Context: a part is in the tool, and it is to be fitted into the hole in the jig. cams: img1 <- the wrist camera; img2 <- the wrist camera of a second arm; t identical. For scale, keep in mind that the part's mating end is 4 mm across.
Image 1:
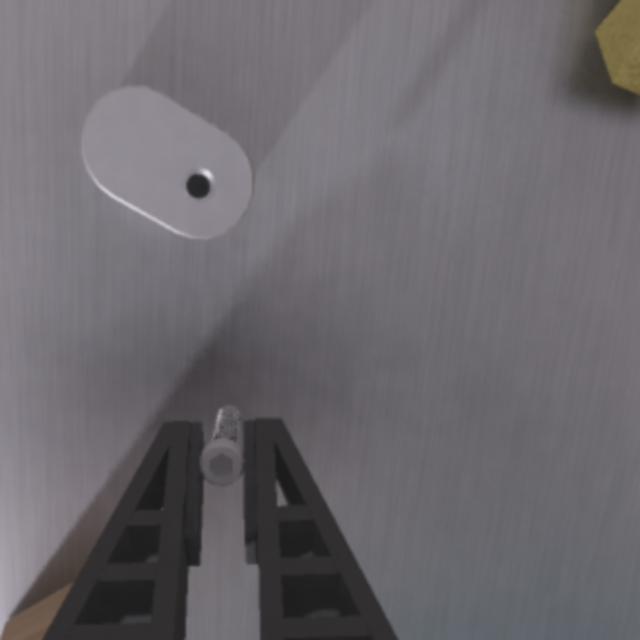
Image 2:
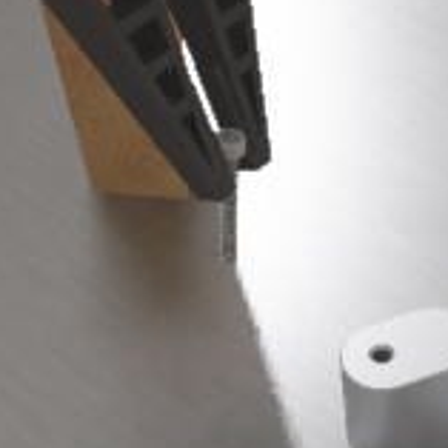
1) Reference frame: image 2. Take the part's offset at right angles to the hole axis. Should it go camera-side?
Yes.
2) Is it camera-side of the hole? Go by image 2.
No.
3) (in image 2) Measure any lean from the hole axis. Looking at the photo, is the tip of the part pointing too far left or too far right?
It's pointing too far left.
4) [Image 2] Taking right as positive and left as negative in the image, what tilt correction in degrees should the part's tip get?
7°
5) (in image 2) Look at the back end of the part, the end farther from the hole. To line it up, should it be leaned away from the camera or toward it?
Toward it
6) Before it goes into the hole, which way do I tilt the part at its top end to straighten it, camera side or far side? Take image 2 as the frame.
Camera side
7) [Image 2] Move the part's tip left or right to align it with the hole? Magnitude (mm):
right, 30.2 mm
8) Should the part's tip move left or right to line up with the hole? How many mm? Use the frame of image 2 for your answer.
right, 30.2 mm
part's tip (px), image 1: (229, 415)
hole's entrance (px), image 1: (198, 186)
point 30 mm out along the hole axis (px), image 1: (211, 186)
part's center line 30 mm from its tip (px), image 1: (222, 461)
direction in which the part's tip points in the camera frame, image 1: [0.00, -0.27, 0.96]
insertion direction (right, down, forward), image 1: [-0.12, -0.32, 0.94]
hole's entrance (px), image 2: (381, 353)
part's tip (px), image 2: (229, 258)
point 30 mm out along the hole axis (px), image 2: (376, 255)
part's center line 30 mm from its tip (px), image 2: (229, 146)
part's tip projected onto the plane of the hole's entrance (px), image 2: (234, 285)
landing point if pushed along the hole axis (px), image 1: (224, 403)
